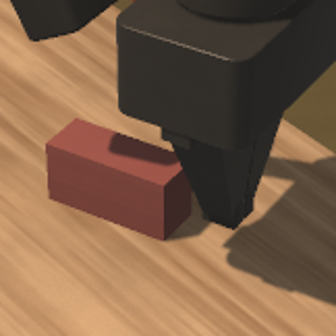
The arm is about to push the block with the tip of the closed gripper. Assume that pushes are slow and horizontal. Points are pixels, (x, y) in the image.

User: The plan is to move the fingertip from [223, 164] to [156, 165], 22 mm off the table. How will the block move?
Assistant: It slides, and turns clockwise by about 25° (seen from above).
